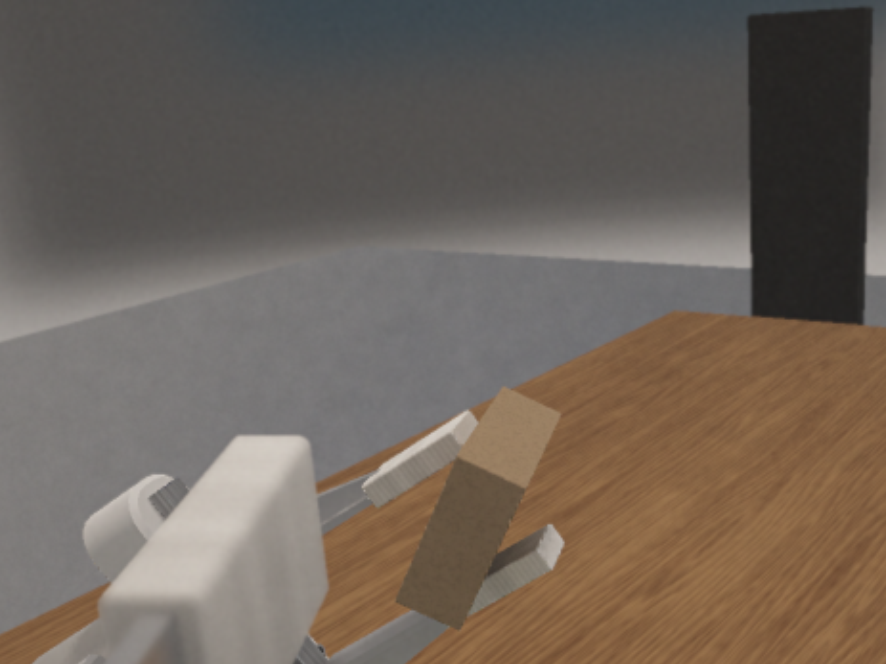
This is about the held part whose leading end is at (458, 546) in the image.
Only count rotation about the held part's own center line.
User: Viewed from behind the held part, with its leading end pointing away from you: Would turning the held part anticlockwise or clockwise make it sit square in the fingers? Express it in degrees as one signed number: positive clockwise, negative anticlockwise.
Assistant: -31
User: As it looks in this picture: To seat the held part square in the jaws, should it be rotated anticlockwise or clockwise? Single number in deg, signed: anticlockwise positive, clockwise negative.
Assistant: -31
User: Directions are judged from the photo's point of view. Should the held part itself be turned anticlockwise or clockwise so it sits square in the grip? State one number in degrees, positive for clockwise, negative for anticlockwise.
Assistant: 31
